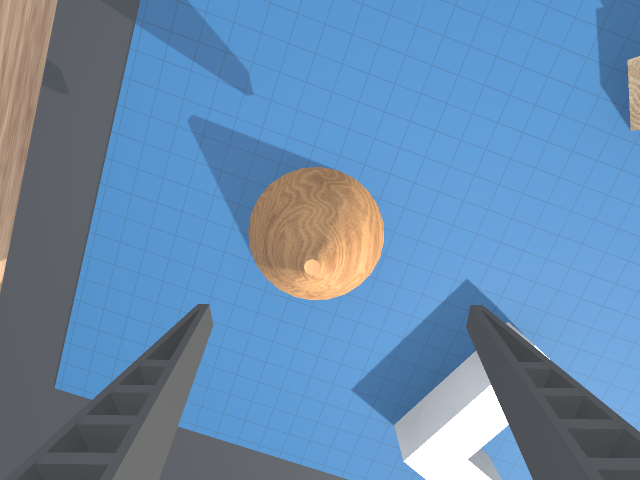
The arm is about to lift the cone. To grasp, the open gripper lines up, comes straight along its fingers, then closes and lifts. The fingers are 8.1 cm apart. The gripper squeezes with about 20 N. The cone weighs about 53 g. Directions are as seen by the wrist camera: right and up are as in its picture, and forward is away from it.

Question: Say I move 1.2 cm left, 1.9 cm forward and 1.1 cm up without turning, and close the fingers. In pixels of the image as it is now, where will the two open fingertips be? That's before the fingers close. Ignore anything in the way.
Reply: [193, 273] and [413, 274]

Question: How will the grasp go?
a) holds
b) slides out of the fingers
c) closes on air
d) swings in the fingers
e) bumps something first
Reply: c

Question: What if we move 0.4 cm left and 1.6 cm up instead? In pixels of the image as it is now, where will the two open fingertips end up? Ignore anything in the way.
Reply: [199, 264] and [456, 265]

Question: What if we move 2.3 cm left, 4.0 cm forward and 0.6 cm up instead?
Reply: [184, 280] and [374, 281]
